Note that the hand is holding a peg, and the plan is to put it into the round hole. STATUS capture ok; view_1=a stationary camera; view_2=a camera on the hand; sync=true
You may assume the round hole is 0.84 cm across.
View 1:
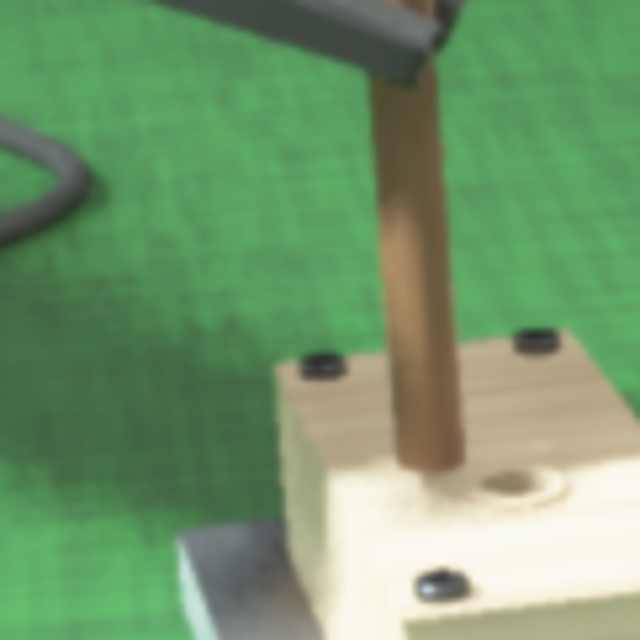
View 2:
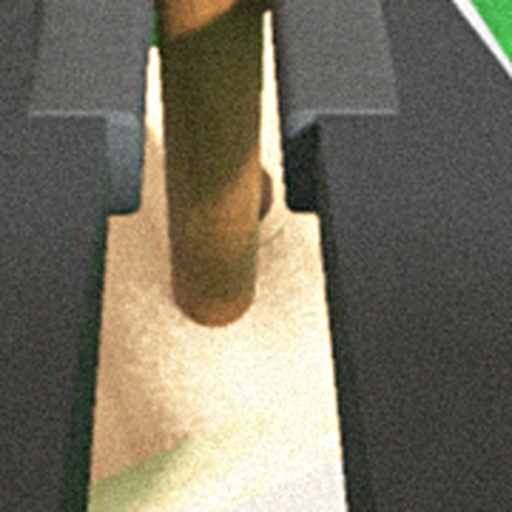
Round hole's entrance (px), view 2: [233, 191]
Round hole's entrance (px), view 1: [516, 483]
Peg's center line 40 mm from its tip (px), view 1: [406, 131]
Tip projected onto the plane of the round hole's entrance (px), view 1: [432, 474]
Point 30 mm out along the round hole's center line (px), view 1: [498, 234]
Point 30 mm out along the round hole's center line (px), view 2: [235, 33]

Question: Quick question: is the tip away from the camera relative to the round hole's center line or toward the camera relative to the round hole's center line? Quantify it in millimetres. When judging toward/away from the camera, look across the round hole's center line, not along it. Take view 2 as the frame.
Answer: Toward, 10.4 mm
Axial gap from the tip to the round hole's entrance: 1.6 mm
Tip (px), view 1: [431, 461]
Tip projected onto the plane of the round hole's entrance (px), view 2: [214, 292]
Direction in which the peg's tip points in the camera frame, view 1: [0.09, 0.98, 0.16]
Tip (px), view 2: [213, 285]
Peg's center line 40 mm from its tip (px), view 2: [211, 69]
